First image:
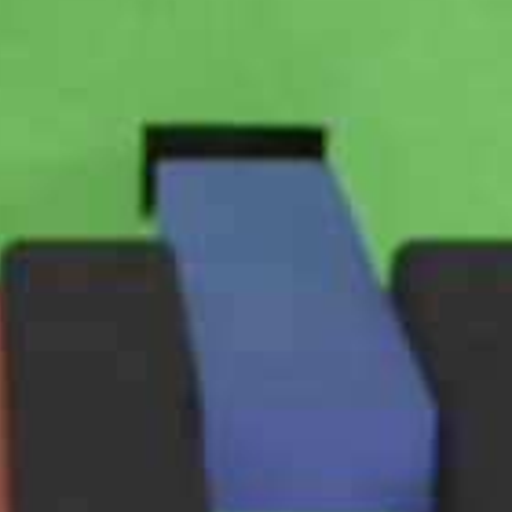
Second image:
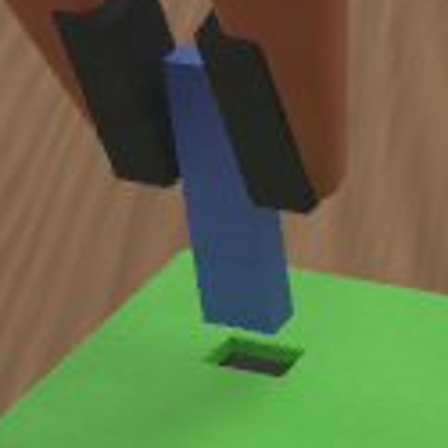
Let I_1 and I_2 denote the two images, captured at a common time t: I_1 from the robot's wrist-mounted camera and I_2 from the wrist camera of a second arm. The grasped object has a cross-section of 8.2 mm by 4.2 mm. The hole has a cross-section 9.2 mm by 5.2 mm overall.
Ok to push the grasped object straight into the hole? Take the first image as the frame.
Yes. It's lined up and straight, so slide it straight in.
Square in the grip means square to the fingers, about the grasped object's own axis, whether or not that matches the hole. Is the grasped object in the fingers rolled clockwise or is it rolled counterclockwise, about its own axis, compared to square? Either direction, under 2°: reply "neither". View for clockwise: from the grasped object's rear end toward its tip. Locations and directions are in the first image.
neither
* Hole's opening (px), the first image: (235, 176)
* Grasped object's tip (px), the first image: (243, 203)
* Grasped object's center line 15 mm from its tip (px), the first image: (275, 316)
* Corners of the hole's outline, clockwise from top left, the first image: (142, 125), (331, 126), (327, 228), (140, 226)
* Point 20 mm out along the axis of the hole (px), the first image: (276, 317)
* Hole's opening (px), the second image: (254, 355)
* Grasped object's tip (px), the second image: (248, 318)
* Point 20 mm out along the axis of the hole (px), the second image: (229, 184)
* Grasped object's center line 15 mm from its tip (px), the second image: (229, 190)
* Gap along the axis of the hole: 4.5 mm
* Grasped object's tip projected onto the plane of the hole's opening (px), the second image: (254, 355)
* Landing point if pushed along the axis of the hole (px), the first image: (235, 176)
